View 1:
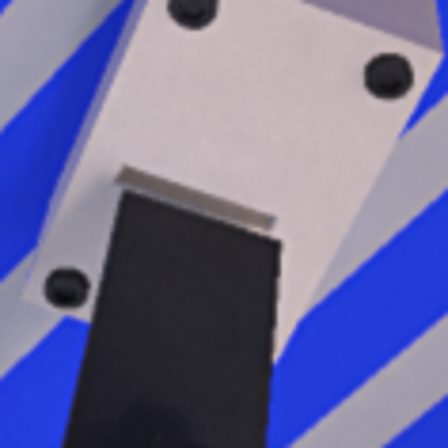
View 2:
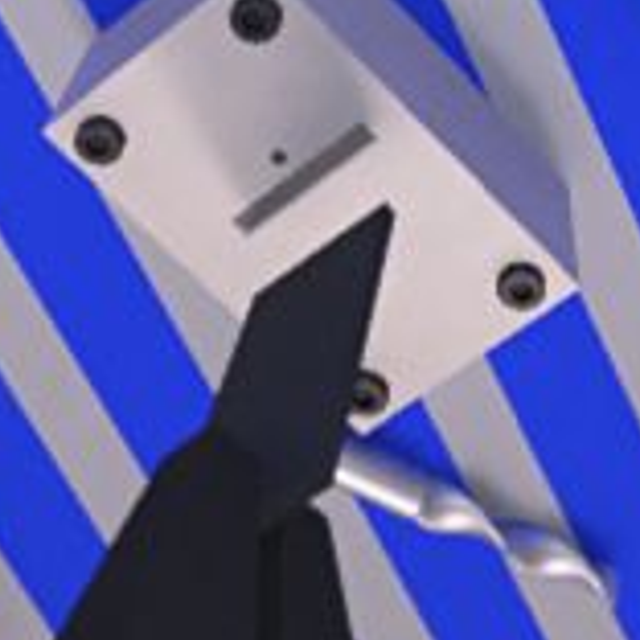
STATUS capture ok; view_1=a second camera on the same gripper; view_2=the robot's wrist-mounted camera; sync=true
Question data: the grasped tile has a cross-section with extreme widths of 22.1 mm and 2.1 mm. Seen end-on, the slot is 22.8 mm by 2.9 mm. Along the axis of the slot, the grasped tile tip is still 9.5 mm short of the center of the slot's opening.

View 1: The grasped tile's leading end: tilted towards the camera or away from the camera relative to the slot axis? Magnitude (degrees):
6 deg towards
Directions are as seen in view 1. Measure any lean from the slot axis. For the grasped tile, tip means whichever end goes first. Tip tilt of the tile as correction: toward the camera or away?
As correction, the tip should be tilted 6° away from the camera.
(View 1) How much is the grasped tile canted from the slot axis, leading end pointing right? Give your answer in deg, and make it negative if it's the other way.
0
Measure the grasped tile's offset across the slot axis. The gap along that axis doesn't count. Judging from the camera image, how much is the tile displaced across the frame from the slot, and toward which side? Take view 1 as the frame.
0.9 mm toward the right
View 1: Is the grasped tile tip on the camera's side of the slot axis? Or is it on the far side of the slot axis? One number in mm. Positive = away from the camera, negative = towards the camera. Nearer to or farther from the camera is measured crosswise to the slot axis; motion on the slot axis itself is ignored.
-5.1
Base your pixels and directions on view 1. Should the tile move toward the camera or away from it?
away
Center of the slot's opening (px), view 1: [197, 201]
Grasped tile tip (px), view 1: [201, 219]
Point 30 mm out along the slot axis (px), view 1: [171, 372]
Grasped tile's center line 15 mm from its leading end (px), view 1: [187, 313]
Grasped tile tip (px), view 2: [324, 253]
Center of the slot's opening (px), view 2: [303, 181]
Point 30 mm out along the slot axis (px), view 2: [269, 347]
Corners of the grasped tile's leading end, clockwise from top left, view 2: [254, 293], [385, 199], [397, 212], [265, 305]
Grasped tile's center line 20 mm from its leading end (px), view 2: [290, 362]
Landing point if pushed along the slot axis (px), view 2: [332, 206]
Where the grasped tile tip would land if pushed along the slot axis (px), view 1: [208, 172]
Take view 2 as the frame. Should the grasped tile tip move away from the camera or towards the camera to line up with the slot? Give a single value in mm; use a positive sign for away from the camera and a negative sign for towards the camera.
-3.0
